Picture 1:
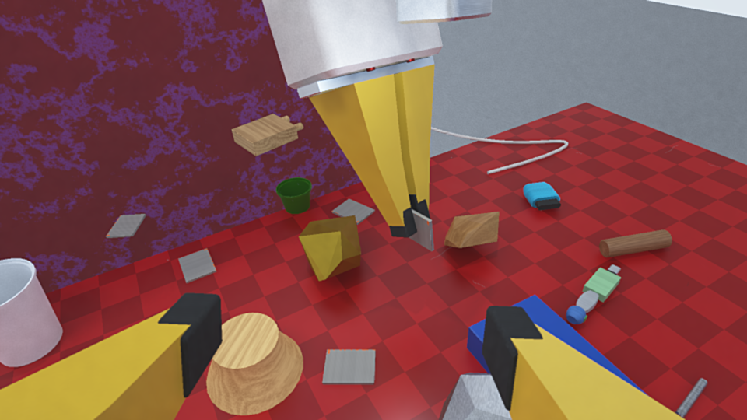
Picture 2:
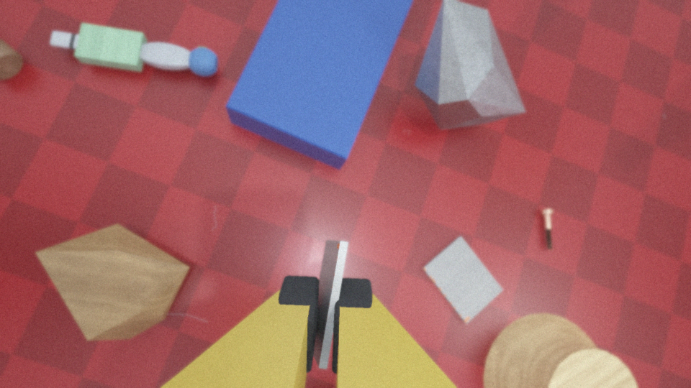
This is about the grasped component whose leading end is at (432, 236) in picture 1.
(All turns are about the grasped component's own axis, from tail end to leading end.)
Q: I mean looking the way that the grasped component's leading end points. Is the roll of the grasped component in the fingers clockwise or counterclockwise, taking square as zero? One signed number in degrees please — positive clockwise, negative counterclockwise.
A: 10.9
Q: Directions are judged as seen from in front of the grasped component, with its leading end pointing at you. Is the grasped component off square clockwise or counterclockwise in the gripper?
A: counterclockwise
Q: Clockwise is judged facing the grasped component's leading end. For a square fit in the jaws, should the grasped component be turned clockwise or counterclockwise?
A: clockwise
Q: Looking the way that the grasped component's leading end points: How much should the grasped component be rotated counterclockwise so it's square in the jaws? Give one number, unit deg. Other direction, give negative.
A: 10.9
